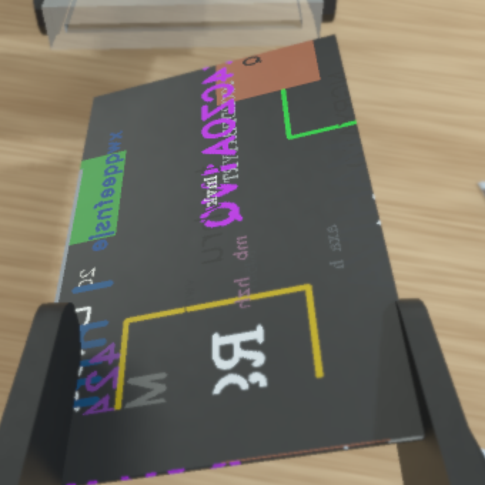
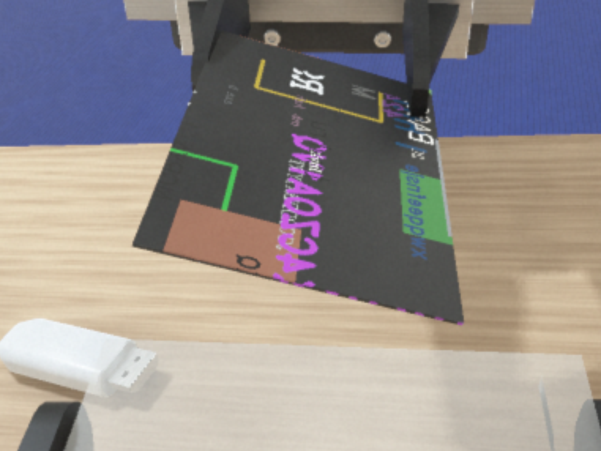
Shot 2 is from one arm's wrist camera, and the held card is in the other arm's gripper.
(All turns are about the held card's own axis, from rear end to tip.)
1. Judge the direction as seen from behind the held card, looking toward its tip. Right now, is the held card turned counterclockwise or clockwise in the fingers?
Counterclockwise
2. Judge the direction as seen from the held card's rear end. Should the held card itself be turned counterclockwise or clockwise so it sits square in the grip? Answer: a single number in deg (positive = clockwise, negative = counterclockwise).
16
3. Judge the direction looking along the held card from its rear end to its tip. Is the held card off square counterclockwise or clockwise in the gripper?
Counterclockwise
